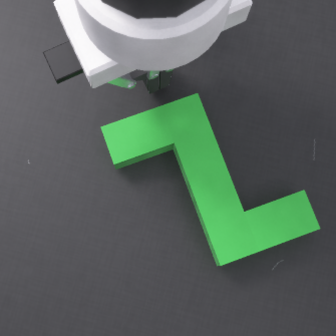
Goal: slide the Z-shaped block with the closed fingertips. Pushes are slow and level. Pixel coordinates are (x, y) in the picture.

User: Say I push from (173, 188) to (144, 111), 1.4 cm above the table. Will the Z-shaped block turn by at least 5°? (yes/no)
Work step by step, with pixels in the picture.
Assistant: In the picture, it goes mostly up.
The center of mass is at (207, 179).
The push's line passes left of the center of mass.
Pushing up, left of the center of mass, turns it clockwise.
Answer: yes
